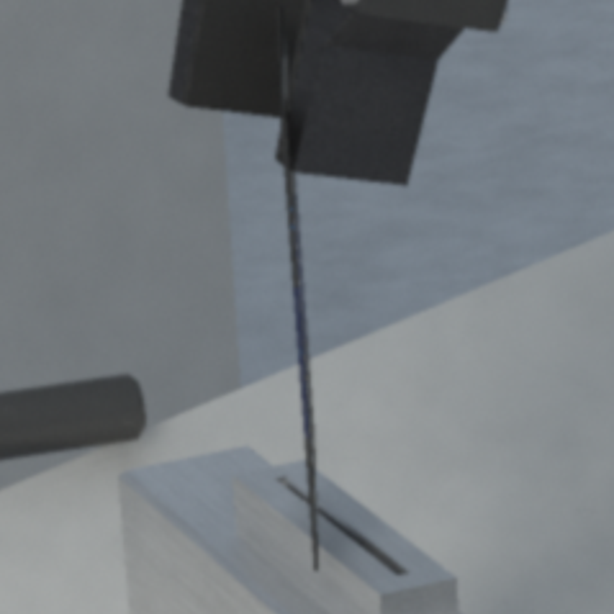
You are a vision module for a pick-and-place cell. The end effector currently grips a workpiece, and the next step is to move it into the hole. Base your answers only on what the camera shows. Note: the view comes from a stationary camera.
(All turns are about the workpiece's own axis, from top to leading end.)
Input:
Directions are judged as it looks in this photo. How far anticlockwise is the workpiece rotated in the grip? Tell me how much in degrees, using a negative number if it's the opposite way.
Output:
-23
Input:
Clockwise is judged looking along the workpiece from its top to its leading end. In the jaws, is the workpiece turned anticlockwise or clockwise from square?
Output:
clockwise
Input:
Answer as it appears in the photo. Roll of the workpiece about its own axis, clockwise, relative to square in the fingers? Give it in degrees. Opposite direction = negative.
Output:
23
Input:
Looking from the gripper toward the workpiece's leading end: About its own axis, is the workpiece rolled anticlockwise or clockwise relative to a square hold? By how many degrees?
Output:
23° clockwise
